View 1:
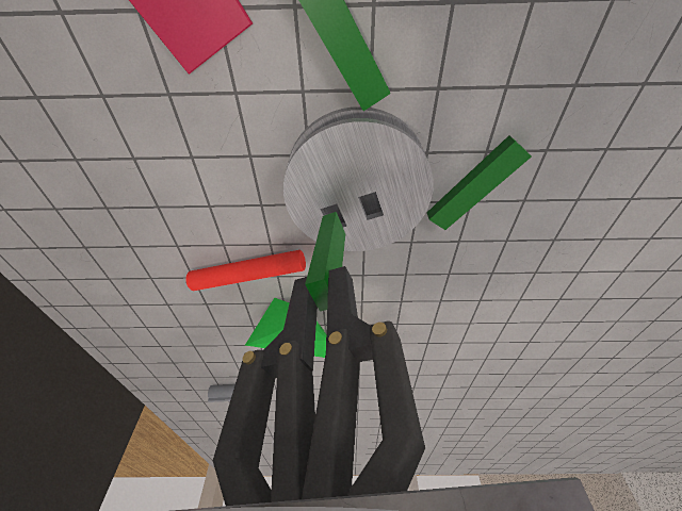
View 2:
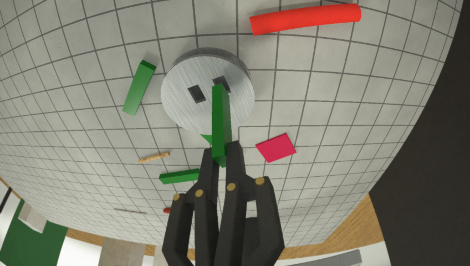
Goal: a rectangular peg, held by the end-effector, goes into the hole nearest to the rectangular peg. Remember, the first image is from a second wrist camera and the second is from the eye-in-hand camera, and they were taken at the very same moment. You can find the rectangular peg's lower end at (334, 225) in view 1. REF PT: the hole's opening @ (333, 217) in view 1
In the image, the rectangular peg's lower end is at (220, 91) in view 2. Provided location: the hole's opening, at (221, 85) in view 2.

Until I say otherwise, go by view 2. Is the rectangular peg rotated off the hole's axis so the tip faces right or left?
Left
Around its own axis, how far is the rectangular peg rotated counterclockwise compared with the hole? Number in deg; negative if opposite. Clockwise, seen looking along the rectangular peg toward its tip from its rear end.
1
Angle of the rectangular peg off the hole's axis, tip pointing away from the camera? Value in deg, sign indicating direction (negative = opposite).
-10
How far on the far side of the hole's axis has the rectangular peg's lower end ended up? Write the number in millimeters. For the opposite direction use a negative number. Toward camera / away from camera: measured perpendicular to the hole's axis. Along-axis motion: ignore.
0.4
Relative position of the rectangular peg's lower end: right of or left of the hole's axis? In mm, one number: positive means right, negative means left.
-0.3
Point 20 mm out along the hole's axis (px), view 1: (333, 239)
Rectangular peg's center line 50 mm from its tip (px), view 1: (325, 276)
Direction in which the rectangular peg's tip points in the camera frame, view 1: [0.06, -0.54, 0.84]
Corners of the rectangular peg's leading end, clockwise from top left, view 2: (212, 86), (221, 82), (229, 95), (220, 98)
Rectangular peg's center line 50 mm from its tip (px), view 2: (222, 143)
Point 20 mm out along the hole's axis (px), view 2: (220, 99)
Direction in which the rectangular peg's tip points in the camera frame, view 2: [-0.06, -0.81, 0.58]
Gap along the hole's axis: 7.6 mm
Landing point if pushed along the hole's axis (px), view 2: (221, 86)
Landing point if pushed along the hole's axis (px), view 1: (334, 217)
